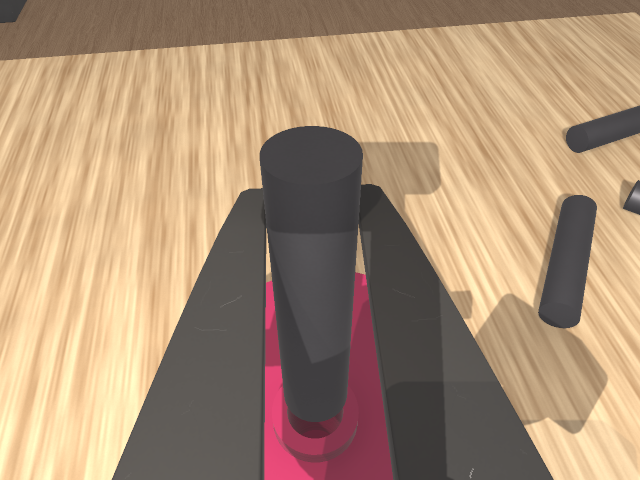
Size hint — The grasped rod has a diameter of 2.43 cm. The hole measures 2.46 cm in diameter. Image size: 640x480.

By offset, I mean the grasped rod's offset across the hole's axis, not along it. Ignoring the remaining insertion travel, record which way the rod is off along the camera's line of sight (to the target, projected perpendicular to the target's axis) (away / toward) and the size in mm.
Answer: Toward, 6.2 mm
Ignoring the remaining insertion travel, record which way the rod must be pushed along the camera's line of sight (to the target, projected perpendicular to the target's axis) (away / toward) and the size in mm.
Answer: Away, 6.2 mm
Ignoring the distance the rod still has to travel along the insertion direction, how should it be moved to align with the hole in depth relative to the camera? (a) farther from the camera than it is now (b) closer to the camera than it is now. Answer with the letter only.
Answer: a
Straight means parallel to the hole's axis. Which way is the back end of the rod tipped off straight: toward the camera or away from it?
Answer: The back end is tipped away from the camera.
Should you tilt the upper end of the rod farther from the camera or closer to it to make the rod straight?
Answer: closer
